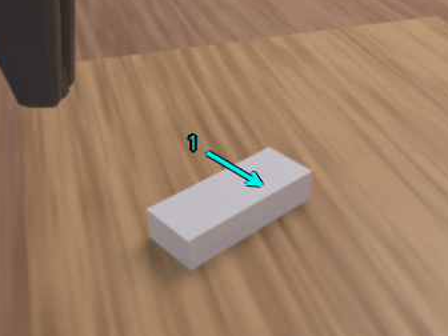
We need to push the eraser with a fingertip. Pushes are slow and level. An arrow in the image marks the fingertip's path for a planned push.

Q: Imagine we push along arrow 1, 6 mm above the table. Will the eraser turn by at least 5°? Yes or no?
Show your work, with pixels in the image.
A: The push goes from (208, 153) to (259, 183).
In the image, it goes mostly right.
The center of mass is at (233, 203).
The push's line passes above the center of mass.
Pushing right, above the center of mass, turns it clockwise.
Answer: Yes
